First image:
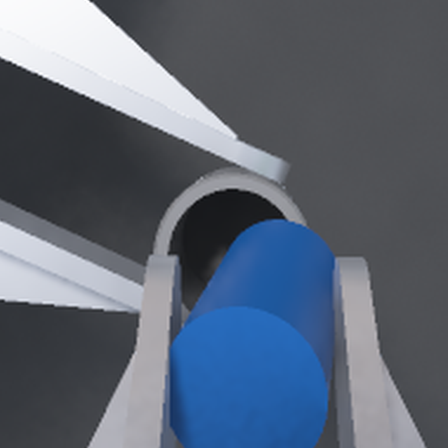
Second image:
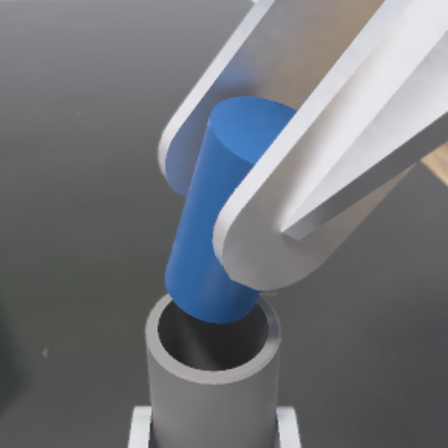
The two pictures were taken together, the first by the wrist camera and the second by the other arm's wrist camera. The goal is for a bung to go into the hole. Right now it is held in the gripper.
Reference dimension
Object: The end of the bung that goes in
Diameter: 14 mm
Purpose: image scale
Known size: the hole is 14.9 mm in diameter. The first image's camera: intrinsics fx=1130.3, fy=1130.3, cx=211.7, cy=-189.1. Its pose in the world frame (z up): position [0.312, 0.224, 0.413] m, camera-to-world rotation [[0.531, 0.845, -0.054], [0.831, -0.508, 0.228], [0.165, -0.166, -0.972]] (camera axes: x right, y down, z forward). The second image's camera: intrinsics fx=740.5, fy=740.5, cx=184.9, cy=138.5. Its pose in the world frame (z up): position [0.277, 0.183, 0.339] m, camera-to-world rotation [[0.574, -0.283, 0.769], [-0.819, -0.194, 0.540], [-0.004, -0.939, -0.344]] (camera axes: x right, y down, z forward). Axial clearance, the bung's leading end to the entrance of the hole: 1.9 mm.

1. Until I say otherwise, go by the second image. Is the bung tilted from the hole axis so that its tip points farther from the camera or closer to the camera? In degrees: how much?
farther, 2.6°

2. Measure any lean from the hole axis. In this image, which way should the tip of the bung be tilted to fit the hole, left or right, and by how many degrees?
Right, 15.5 degrees

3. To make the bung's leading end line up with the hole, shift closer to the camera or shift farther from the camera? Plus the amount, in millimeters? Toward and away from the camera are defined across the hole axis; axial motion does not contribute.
closer, 6 mm

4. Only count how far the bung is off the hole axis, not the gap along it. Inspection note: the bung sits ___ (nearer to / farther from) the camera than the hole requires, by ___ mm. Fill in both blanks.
Farther from, 6 mm

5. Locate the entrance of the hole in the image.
(213, 326)

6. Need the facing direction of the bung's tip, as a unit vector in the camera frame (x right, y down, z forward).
[-0.24, 0.78, 0.57]

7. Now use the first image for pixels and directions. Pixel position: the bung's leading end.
(281, 279)

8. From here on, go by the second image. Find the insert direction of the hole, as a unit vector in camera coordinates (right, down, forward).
[0.03, 0.84, 0.55]

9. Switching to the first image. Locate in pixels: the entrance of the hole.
(233, 258)

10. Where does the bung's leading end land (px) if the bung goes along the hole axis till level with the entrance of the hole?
(280, 277)

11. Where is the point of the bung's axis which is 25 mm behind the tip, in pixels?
(247, 381)

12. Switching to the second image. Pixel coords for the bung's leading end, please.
(210, 285)

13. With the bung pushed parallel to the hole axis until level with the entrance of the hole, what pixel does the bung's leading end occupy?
(210, 295)

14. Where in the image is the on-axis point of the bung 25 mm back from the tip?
(264, 146)

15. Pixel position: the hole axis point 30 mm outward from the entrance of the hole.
(211, 140)

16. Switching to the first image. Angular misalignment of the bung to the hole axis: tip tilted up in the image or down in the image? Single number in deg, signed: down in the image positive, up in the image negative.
-13.2

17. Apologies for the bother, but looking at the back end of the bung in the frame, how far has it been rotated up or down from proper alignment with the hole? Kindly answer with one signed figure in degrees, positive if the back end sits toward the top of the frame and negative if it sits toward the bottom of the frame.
-13.2°
